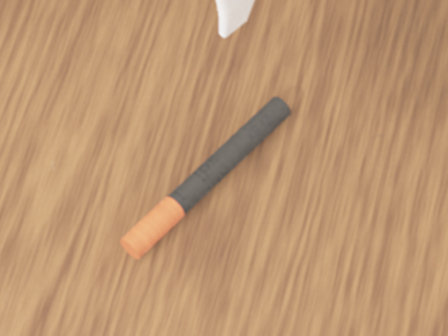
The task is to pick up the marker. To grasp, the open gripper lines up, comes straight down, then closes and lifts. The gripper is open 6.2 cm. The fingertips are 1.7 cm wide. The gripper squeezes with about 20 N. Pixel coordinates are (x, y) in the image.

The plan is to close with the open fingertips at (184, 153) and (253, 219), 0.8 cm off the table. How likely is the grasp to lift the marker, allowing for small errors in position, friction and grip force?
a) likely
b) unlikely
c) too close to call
a
